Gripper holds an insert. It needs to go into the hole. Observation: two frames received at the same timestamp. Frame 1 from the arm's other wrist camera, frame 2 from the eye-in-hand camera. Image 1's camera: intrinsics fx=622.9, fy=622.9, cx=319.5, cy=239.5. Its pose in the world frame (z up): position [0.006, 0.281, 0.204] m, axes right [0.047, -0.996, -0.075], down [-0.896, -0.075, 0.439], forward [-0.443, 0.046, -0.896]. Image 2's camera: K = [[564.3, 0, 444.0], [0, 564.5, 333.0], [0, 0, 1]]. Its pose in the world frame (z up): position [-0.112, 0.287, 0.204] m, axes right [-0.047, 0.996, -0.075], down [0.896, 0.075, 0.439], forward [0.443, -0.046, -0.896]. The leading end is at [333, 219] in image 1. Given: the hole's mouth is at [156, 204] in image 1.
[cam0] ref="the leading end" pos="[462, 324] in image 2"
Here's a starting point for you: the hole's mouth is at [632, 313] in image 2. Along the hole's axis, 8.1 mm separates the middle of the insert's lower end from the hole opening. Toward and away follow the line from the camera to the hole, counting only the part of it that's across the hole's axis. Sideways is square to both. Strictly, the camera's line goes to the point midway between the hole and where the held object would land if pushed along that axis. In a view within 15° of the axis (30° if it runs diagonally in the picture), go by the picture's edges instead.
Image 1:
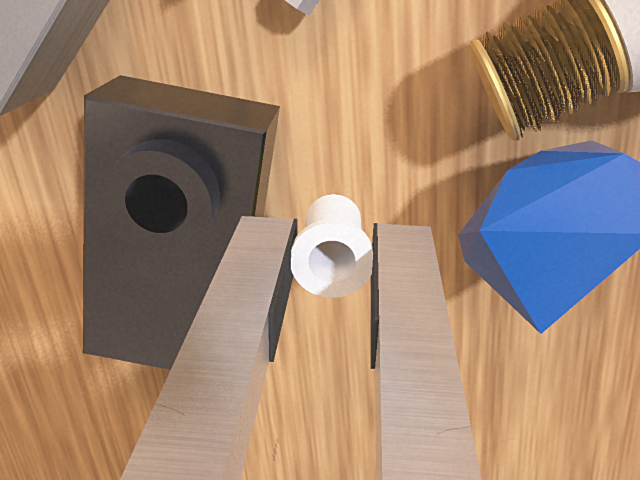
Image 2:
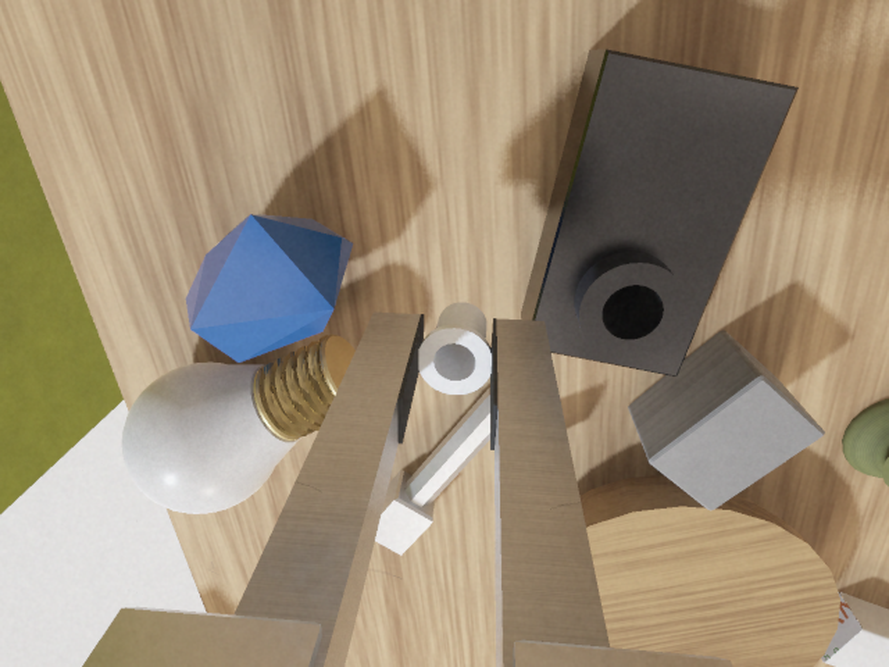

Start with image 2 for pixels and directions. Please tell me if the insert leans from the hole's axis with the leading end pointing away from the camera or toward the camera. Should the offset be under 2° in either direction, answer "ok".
ok
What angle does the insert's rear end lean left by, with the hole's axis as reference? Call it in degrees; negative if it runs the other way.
2
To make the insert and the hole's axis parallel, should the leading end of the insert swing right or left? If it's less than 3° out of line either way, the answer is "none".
none
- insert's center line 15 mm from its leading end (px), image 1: [332, 250]
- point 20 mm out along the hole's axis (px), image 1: [127, 241]
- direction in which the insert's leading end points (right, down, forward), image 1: [0.03, -0.44, 0.90]
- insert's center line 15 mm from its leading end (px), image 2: [456, 352]
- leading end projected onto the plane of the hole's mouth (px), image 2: [463, 311]
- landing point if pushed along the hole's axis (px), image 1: [335, 205]
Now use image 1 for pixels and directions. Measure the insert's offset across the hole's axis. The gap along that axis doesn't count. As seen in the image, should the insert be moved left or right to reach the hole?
Left
